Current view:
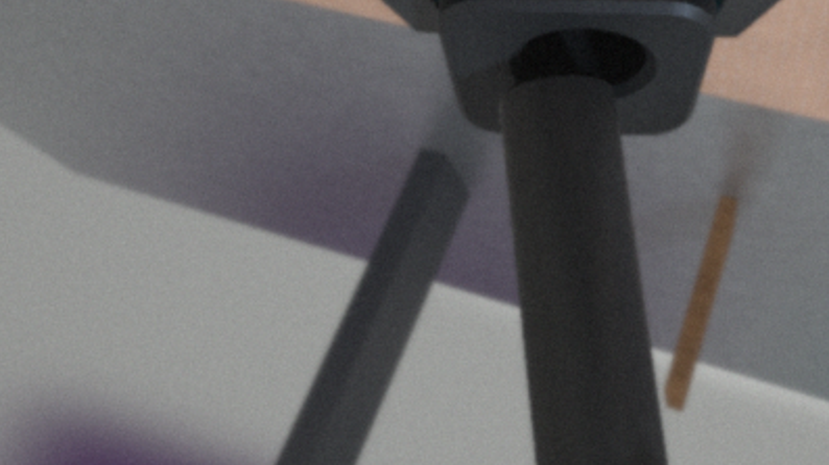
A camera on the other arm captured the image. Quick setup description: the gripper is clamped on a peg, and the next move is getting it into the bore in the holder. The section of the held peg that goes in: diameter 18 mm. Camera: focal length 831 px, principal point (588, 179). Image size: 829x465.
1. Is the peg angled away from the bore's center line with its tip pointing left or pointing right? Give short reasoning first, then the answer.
Tip at (555, 87)
50 mm back along its center line: (596, 419)
If it were straight, that would be at (547, 420)
The difference has a component of 49.2 px right
At about 7.37 px/mm, that's 49.2 / 7.37 = 6.7 mm
Its rear end leans asin(6.7 / 50) = 8° that way, so its tip points left
So: Left
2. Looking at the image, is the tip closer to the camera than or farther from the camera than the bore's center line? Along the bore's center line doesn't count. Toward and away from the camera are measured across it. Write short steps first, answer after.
Tip at (555, 87), bore at (583, 68)
Gap along the axis ≈ 1.3 mm
Pushed straight in, it lands at (555, 80)
Its miss has a component of 12.4 px farther from the camera
Scale that way ≈ 3.23 px/mm
Offset = 12.4 / 3.23 = 3.8 mm
So: Farther
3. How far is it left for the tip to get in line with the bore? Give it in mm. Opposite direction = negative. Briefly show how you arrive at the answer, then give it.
Tip at (555, 87), bore at (583, 68)
Gap along the axis ≈ 1.3 mm
Pushed straight in, it lands at (555, 80)
Its miss has a component of 27.2 px left
Scale that way ≈ 6.49 px/mm
Offset = 27.2 / 6.49 = 4.2 mm
So: -4.2
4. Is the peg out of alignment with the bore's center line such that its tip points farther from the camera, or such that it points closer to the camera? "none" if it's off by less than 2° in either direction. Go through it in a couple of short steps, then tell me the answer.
If it were straight, the peg would be seen about 61° from end-on
It's seen about 67° from end-on
Its rear end leans 67 - 61 = 6° farther from the camera, so its tip points closer to the camera
So: Closer
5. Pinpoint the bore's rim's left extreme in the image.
(519, 67)
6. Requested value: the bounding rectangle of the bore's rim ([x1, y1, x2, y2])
[520, 34, 646, 98]
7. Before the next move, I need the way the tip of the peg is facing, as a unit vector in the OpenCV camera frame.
[-0.12, -0.95, 0.28]
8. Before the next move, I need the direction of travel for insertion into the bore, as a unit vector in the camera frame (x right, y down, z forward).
[0.01, -0.92, 0.38]
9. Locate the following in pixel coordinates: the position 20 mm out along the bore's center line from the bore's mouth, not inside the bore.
(581, 190)
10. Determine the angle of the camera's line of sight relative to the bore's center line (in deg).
60°
